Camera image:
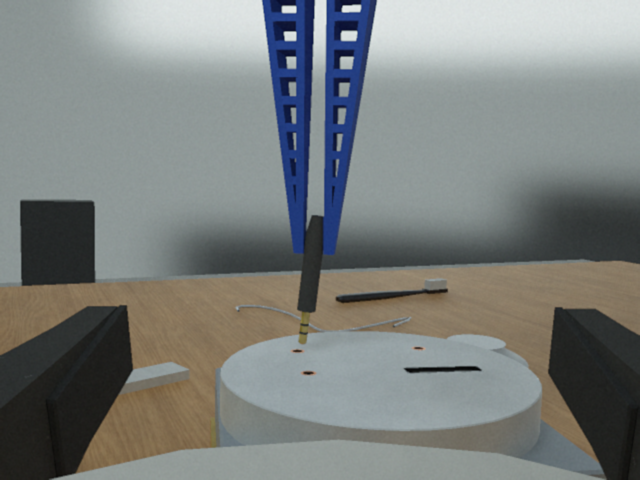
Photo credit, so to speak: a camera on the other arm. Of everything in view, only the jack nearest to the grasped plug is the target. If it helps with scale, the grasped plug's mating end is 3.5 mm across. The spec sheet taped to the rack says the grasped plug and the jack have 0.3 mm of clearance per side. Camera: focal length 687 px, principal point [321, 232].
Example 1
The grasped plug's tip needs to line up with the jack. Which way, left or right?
left

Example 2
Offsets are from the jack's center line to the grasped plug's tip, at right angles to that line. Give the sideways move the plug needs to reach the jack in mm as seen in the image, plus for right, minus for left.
-1.8 mm

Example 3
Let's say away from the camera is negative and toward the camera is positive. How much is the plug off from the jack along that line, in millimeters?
-2.4 mm

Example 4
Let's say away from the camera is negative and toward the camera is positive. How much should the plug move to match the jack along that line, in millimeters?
+2.4 mm

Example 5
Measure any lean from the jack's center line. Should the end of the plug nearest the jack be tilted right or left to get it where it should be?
right

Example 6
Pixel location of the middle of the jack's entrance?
[297, 351]

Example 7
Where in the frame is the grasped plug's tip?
[302, 343]

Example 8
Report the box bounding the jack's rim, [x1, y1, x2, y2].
[292, 349, 302, 352]

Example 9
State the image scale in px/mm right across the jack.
2.5

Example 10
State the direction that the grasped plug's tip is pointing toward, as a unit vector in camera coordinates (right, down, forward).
[-0.12, 0.98, 0.12]

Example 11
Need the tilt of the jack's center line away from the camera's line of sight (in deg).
74 degrees

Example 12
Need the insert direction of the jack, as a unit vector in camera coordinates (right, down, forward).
[-0.03, 0.99, 0.10]

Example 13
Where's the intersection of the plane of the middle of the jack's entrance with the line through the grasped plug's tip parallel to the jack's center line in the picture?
[302, 349]
